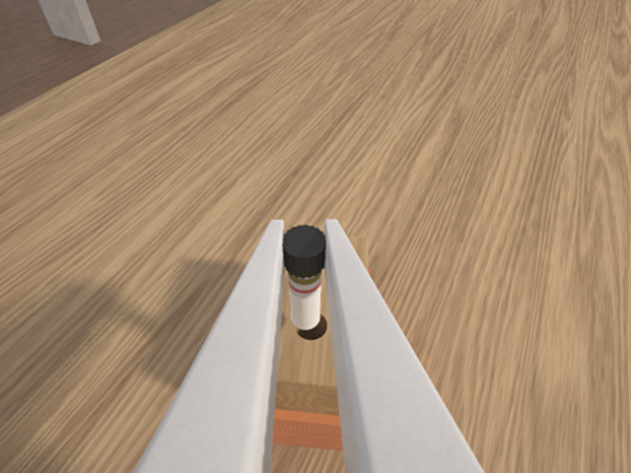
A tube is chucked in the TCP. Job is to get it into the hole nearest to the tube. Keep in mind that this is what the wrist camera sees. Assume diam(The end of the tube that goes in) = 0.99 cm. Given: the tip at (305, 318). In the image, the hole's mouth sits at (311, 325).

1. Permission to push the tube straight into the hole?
Not yet. Shift the tube 2.0 mm right and 3.3 mm away from the camera. Then slide it straight in.
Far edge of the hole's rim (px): (311, 311)
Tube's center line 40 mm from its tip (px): (304, 242)
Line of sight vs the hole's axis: 30 degrees
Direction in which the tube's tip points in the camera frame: [-0.01, 0.67, 0.74]
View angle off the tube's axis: 31 degrees
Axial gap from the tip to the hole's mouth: 10.6 mm
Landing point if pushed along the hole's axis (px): (305, 333)
